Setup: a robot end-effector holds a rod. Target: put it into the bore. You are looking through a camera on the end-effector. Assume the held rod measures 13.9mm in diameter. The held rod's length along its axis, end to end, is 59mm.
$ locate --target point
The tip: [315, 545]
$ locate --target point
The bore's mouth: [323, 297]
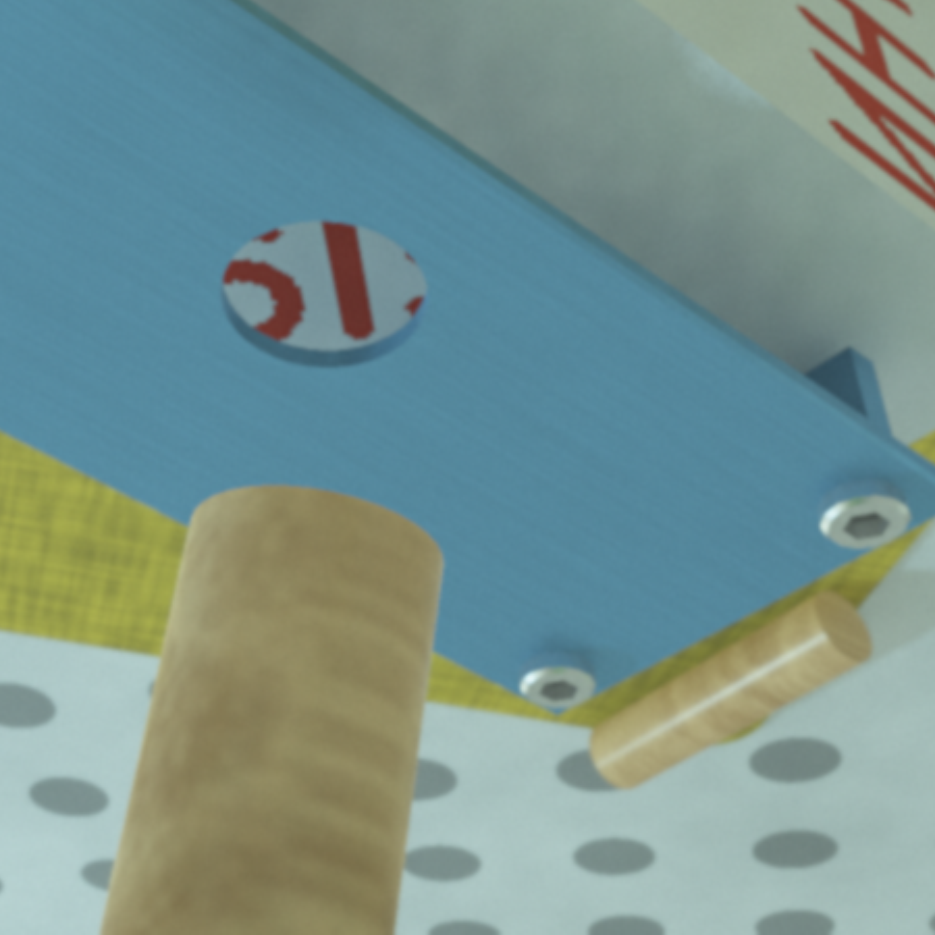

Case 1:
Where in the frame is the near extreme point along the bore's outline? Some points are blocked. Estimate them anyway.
[327, 221]
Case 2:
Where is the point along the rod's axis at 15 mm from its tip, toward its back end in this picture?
[267, 819]
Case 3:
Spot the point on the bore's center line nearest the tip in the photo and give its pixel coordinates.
[307, 618]
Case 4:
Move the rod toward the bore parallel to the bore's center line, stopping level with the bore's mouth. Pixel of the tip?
[331, 222]
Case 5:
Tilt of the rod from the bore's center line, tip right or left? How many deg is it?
Right, 7°
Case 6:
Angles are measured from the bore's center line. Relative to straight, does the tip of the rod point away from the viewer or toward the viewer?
toward
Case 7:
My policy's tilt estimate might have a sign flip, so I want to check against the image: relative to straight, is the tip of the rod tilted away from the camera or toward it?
The tip is tilted toward the camera.
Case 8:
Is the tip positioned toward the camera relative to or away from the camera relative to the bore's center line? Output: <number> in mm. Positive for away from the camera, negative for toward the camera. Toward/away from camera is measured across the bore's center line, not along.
-7
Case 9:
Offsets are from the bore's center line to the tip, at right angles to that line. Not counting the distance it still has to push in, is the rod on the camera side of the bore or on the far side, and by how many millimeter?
On the camera side, 7 mm.
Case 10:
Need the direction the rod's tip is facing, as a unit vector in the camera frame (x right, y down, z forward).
[0.19, -0.83, 0.53]
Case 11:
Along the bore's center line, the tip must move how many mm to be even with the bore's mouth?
26 mm
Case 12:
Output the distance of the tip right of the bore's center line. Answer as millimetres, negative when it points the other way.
0
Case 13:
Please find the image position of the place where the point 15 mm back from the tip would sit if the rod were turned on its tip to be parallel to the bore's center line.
[303, 800]
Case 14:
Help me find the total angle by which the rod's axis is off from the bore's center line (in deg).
13°
